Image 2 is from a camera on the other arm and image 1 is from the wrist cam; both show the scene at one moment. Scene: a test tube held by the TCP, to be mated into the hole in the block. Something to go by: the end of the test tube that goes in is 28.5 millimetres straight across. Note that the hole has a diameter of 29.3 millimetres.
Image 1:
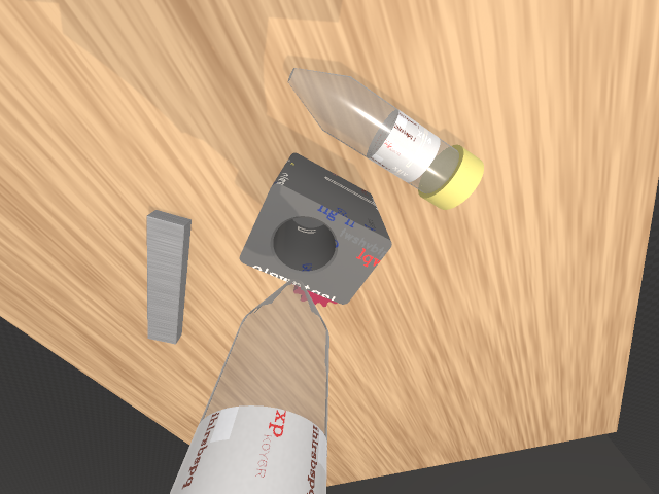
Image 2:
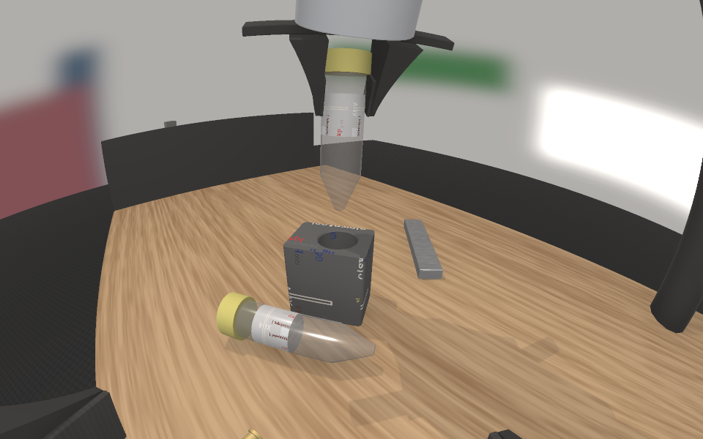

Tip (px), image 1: (295, 286)
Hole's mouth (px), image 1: (304, 247)
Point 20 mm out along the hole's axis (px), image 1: (300, 272)
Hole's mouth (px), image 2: (337, 239)
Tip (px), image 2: (339, 208)
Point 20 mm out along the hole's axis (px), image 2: (338, 214)
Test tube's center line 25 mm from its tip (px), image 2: (340, 175)
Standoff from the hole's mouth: 22 mm
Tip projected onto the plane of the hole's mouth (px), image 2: (339, 235)
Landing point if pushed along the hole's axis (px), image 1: (300, 256)
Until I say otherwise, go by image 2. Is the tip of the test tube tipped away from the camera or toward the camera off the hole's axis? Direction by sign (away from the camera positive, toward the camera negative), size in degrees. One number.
1
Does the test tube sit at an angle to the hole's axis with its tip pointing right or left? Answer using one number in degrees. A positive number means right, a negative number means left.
-1
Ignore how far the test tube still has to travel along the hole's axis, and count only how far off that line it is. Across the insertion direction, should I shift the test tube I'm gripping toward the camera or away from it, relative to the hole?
I should shift it toward the camera.
